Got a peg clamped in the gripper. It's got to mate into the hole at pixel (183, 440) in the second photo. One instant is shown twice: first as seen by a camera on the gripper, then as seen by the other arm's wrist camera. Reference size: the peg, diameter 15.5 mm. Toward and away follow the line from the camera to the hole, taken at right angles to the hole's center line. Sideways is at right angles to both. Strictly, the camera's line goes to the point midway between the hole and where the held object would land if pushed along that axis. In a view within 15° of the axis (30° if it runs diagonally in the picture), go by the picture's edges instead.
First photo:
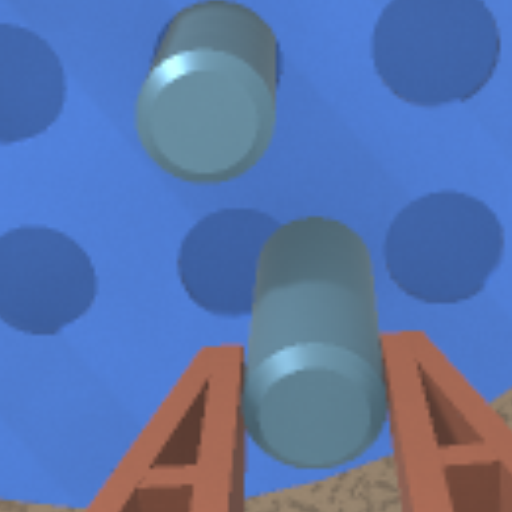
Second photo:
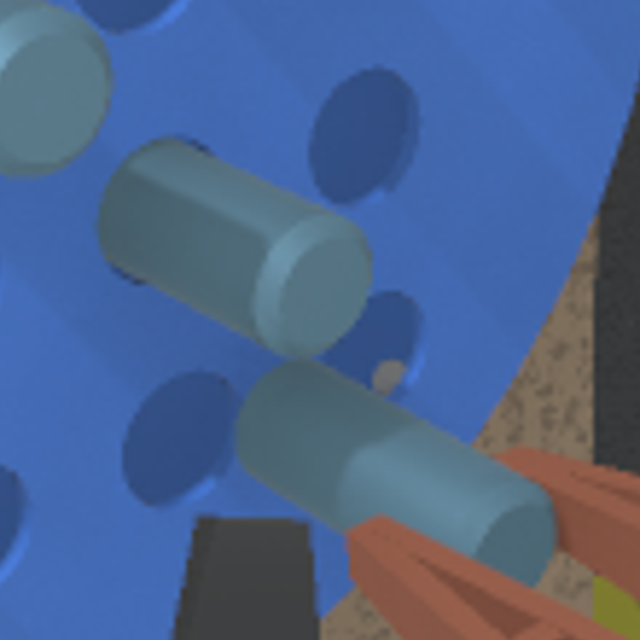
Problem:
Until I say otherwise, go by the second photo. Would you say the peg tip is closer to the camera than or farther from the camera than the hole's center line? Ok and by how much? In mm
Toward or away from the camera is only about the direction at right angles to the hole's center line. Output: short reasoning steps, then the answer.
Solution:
The second photo: tip at x=279, y=414, hole at x=183, y=440
The first photo: tip at x=314, y=265, hole at x=238, y=265
Let g be the gap along the axis, d the offset away from the second photo's camera, and s the offset downward in the second photo
s ≈ -8.2 mm
In the second photo it looks 7.9 mm out along the axis: 0.69 g + 0.73 d + 0.02 s = 7.9
In the first photo it looks 10.3 mm across the axis (right is positive): 0.82 d - 0.57 s = 10.3
Solving: g = 4.4 mm, d = 6.9 mm
Final answer: farther, 6.9 mm
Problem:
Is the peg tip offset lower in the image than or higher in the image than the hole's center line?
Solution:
higher
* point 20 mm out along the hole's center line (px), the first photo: x=233, y=327
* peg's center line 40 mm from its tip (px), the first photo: x=314, y=412
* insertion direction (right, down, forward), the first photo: [0.02, -0.42, 0.91]
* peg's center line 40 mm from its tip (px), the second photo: x=506, y=552
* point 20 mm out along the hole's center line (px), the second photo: x=291, y=506
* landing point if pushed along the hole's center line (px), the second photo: x=256, y=401
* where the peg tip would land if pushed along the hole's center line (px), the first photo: x=313, y=253
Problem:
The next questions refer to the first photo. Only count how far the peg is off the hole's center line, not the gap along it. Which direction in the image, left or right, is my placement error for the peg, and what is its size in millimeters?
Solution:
Right, 10.5 mm
